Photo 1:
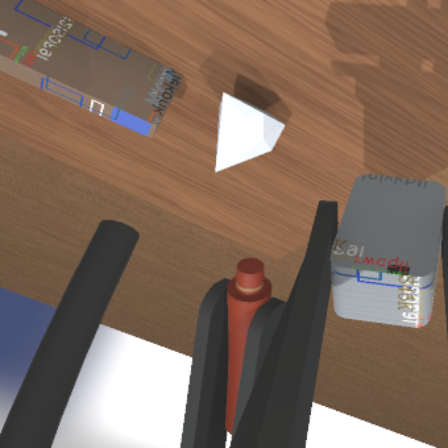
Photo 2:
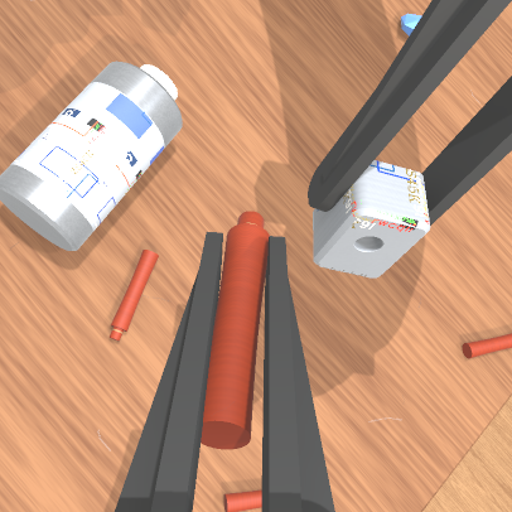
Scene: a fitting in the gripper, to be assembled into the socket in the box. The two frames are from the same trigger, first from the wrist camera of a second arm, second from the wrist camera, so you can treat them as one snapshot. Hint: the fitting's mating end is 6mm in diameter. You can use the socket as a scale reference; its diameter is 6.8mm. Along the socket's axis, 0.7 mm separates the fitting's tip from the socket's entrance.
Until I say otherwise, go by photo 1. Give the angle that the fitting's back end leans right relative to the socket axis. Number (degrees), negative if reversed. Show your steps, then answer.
Tip at (250, 265)
10 mm back along its center line: (249, 300)
If it were straight, that would be at (256, 295)
The difference has a component of 7.3 px left
At about 4.54 px/mm, that's 7.3 / 4.54 = 1.6 mm
Its back end leans asin(1.6 / 10) = 9° that way, so its tip points right
Answer: -9
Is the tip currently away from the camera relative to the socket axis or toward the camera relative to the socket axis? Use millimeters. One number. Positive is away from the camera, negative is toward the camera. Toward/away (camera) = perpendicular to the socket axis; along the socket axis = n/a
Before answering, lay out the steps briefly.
Photo 1: tip at (250, 265), socket at (383, 281)
Photo 2: tip at (251, 220), socket at (368, 244)
Let g be the gap along the axis, d the offset away from photo 1's camera, and s the offset to the right in photo 1
s ≈ -27.8 mm
In photo 1 it looks -3.6 mm out along the axis: 0.66 g - 0.74 d - 0.12 s = -3.6
In photo 2 it looks -7.0 mm out along the axis: 0.85 g + 0.35 d + 0.4 s = -7.0
Solving: g = 0.7 mm, d = 10.0 mm
Answer: +10.0
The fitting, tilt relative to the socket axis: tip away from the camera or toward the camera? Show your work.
Tip at (250, 265)
10 mm back along its center line: (249, 300)
If it were straight, that would be at (256, 295)
The difference has a component of 4.6 px toward the camera
At about 3.4 px/mm, that's 4.6 / 3.4 = 1.4 mm
Its back end leans asin(1.4 / 10) = 8° that way, so its tip points away from the camera
Answer: away
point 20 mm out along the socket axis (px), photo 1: (383, 338)
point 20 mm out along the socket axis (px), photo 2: (374, 321)
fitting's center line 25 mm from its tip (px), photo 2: (239, 307)
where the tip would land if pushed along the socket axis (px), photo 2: (251, 217)
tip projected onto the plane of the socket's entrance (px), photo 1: (250, 263)
